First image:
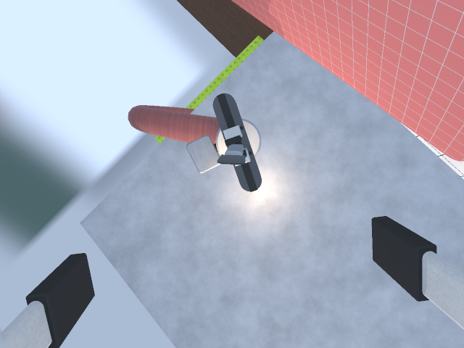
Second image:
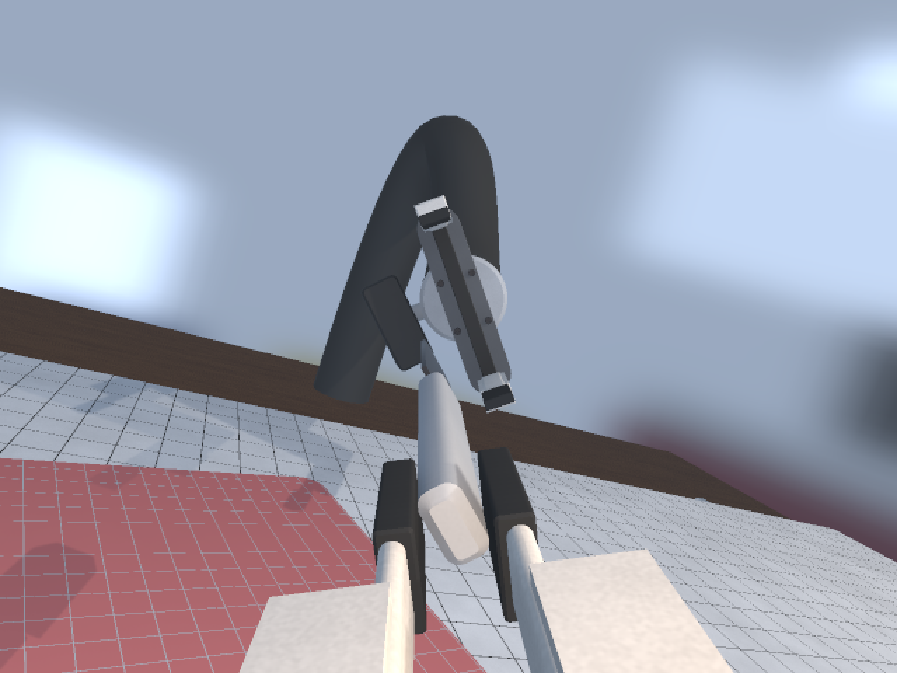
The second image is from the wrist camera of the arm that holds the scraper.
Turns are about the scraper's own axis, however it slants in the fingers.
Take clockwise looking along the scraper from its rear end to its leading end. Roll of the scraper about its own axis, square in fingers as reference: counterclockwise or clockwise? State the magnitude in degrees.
22° counterclockwise

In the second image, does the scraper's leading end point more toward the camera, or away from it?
away

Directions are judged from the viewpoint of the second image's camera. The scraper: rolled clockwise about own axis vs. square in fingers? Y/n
no

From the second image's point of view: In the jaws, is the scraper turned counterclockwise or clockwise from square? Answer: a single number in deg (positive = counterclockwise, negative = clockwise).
22
